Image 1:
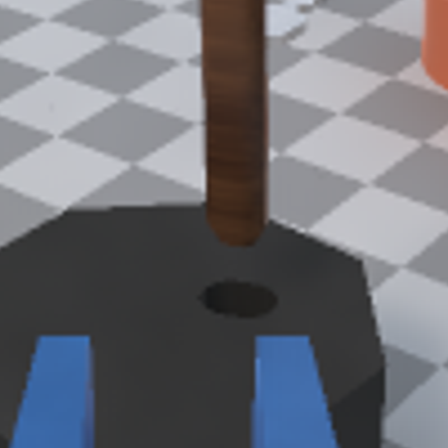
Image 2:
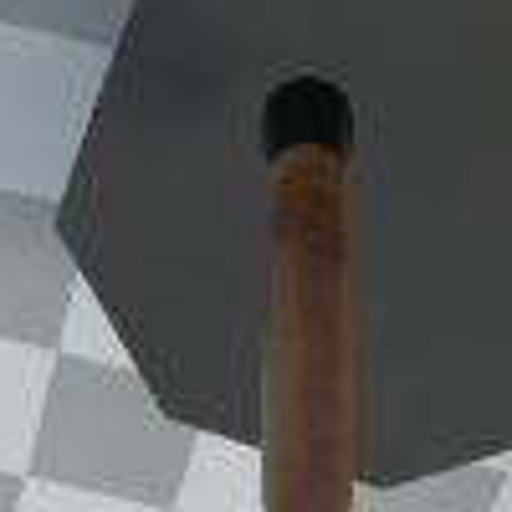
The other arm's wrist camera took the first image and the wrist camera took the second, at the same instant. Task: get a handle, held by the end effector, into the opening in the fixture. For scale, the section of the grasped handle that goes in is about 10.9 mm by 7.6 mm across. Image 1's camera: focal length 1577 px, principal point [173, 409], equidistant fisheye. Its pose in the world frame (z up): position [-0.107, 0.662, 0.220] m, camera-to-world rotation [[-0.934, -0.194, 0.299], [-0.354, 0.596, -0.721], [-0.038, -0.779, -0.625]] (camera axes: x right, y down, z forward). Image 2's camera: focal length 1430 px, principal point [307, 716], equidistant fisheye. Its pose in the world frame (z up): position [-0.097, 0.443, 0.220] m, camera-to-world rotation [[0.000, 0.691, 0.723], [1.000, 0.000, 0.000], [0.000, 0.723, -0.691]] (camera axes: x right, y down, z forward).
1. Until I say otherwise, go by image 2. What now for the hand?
It's lined up and straight, so guide it straight in.

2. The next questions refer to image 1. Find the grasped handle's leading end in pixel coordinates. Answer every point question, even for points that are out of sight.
[237, 239]

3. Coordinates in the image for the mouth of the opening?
[238, 298]

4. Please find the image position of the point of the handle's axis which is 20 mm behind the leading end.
[236, 139]

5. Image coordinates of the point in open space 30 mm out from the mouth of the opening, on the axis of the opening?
[236, 153]

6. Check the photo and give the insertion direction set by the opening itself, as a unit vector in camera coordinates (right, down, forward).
[0.04, 0.78, 0.63]

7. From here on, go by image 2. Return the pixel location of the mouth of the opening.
[307, 130]

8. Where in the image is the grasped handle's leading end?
[307, 173]

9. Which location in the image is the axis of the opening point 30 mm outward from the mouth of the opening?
[307, 243]

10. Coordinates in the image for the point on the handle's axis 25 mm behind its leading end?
[307, 279]

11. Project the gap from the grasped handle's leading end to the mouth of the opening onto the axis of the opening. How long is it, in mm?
12.6 mm

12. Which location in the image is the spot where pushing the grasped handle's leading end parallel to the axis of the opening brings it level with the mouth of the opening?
[307, 130]

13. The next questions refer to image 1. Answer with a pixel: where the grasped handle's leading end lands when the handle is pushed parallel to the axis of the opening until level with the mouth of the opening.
[238, 298]
